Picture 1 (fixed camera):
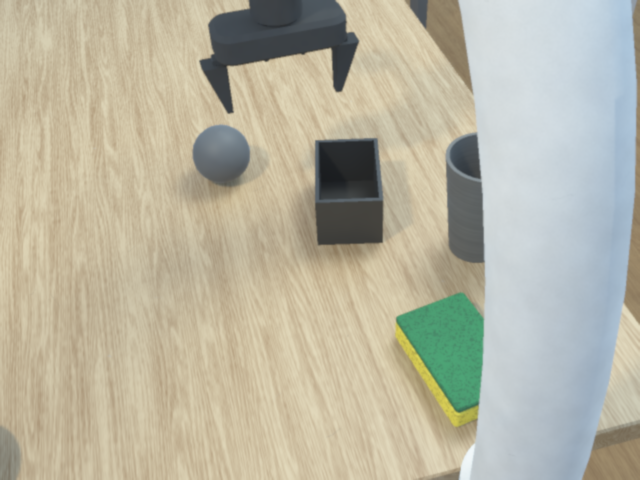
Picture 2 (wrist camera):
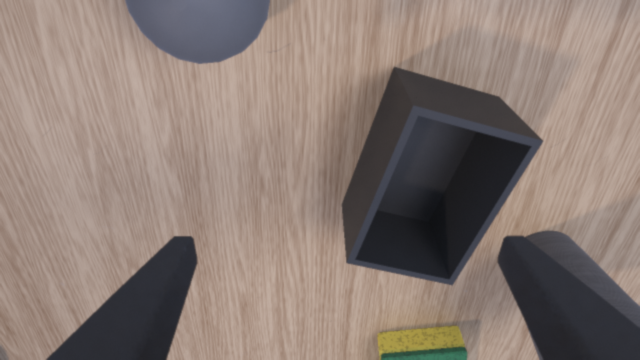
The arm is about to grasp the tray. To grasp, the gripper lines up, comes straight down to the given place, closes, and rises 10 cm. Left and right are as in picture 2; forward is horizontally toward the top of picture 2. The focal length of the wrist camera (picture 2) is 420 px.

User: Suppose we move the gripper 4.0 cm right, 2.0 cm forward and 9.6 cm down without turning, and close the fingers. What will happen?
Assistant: It slips out as the fingers close.

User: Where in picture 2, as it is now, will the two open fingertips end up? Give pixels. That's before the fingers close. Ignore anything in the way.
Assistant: (315, 89) and (518, 89)
